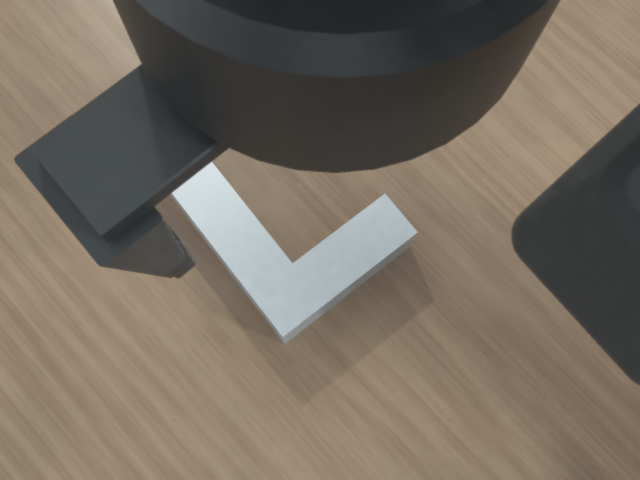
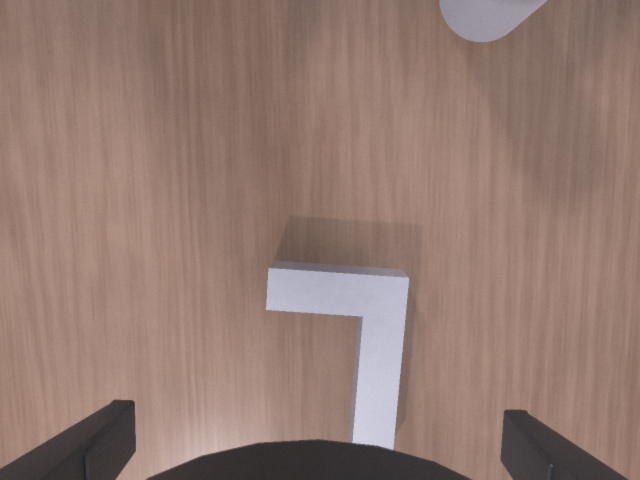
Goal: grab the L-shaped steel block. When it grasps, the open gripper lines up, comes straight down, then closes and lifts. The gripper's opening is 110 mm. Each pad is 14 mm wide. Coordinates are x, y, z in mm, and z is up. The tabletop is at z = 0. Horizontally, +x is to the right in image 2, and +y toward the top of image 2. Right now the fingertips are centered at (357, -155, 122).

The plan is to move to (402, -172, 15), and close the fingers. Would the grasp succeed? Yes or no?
Yes

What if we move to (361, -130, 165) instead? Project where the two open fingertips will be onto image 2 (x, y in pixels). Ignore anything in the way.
(61, 424) and (614, 438)
